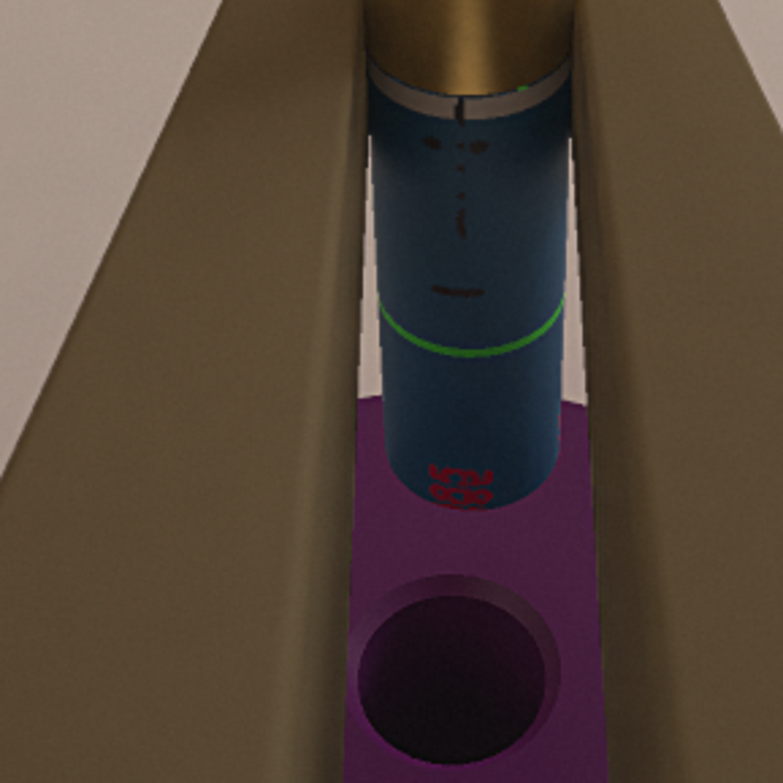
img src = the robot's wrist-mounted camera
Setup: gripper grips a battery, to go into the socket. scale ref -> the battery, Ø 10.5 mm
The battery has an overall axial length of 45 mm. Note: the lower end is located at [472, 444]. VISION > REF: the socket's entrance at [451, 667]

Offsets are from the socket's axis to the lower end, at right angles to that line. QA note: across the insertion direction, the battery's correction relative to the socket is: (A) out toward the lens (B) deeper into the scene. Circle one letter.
A
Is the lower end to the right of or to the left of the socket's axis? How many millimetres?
1 mm right
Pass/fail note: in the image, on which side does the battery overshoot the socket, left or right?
Right
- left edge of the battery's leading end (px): [388, 445]
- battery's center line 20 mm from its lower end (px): [470, 190]
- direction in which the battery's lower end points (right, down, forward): [0.02, 0.83, 0.55]
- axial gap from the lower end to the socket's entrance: 10 mm
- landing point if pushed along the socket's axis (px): [473, 551]
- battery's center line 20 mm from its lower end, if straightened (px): [470, 190]
